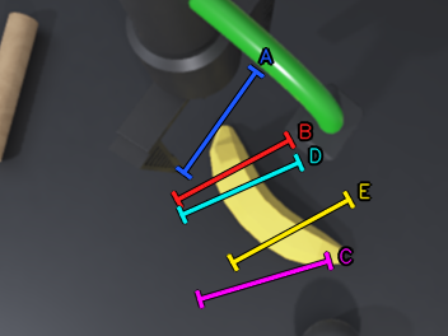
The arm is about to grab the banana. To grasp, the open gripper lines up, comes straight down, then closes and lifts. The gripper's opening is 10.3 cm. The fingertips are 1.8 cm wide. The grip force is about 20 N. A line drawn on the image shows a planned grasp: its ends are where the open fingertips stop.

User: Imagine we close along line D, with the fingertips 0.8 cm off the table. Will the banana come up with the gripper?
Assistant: Yes.
